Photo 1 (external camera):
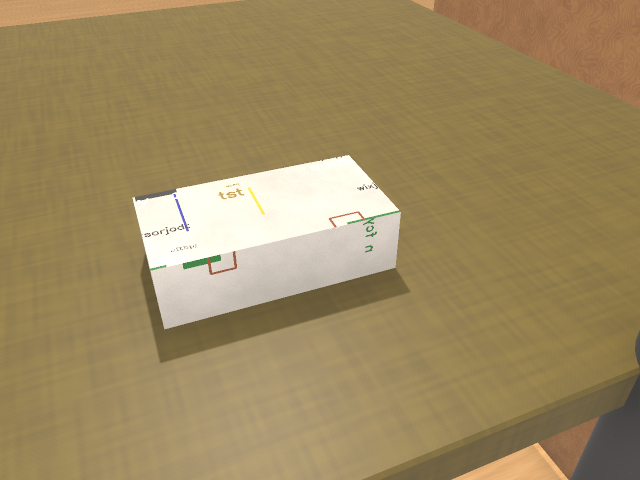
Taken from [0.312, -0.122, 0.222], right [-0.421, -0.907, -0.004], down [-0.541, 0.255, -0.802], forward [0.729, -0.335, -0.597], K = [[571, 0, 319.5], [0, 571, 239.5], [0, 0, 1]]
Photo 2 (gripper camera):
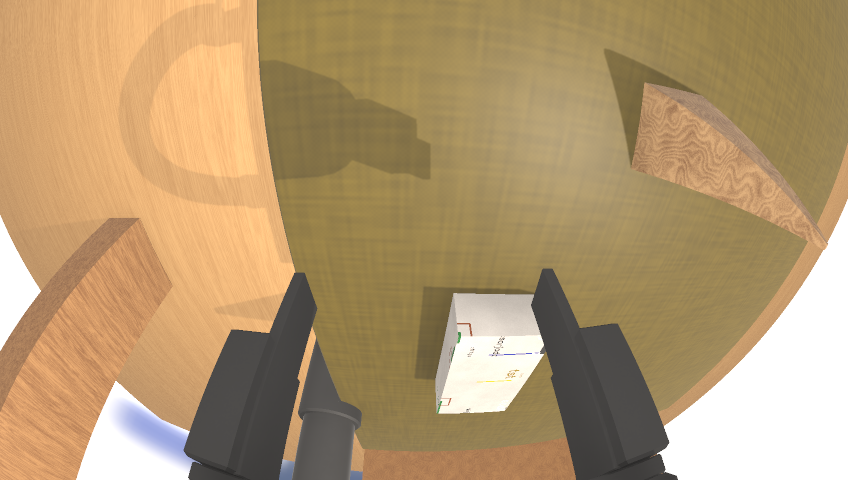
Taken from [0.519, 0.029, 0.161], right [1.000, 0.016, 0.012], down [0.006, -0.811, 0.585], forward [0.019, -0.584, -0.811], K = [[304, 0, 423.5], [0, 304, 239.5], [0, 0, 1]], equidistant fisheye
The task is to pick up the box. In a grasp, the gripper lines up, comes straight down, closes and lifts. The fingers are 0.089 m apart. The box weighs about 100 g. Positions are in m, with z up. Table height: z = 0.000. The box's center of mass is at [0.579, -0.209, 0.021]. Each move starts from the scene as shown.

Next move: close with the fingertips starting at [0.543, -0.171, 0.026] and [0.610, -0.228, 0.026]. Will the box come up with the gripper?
No

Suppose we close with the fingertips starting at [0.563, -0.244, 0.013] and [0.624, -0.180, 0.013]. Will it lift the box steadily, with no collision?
No.

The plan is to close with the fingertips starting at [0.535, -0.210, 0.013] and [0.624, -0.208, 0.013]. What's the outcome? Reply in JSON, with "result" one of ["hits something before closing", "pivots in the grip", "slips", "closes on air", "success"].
{"result": "success"}
